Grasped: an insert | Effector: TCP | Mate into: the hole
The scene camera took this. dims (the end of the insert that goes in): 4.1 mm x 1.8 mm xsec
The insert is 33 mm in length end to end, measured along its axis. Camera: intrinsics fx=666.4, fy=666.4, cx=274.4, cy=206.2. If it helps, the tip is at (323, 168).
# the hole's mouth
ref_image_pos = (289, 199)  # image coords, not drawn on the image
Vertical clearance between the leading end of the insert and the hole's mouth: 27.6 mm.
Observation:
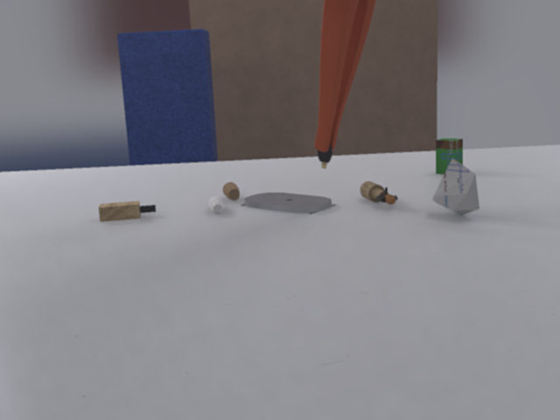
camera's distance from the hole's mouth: 52.6 cm
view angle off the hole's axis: 78.0 deg
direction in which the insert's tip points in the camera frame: [-0.02, 0.93, 0.36]
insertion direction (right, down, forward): [0.05, 0.97, 0.22]
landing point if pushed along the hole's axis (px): (325, 204)

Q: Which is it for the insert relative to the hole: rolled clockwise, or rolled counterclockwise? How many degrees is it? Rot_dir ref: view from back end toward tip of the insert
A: Can't tell exactly from this view: somewhere between 20.0 deg clockwise and 65.0 deg counterclockwise. I'd look again from closer, or from another side.

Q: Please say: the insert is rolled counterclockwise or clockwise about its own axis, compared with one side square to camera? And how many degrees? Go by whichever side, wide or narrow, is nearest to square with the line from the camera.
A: Hard to tell from this view: somewhere between 83.0 deg clockwise and 3.0 deg counterclockwise. A closer look or another angle would help.

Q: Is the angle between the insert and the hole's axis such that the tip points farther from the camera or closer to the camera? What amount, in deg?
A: Hard to tell from this view: somewhere between 33.0 deg closer and 14.0 deg farther. I'd look again from closer, or from another side.

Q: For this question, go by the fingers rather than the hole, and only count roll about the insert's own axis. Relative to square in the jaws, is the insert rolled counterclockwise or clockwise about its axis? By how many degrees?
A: Can't tell exactly from this view: probably between 20.0 deg clockwise and 65.0 deg counterclockwise. A closer look or another angle would help.

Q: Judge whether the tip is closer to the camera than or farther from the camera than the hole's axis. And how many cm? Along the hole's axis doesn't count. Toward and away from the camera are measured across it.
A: Unclear from this view: probably between 3.00 cm closer and 1.40 cm closer. A closer look or another angle would help.
